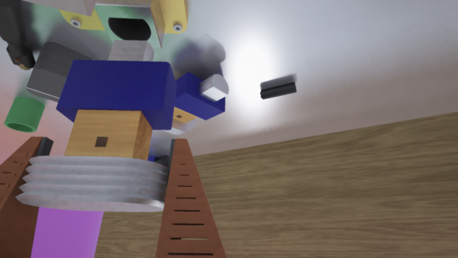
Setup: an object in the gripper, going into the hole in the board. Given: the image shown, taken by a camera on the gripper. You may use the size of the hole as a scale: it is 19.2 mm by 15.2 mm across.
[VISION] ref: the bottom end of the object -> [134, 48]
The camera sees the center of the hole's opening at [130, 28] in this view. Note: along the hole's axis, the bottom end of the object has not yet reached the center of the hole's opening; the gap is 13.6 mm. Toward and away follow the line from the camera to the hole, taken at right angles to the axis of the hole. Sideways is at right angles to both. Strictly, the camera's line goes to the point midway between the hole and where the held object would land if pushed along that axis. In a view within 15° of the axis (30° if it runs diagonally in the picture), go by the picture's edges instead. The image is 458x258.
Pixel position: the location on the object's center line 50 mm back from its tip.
[111, 148]
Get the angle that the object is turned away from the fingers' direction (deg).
0.4°
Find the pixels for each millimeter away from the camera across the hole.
1.4
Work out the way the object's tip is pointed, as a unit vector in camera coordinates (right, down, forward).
[0.02, -0.91, 0.41]
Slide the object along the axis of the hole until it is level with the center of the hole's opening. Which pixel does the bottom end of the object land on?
[139, 26]
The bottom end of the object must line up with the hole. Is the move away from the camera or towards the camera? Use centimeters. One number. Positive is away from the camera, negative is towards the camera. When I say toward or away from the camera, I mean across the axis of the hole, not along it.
0.32
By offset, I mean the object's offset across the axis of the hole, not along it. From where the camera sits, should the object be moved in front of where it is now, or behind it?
behind
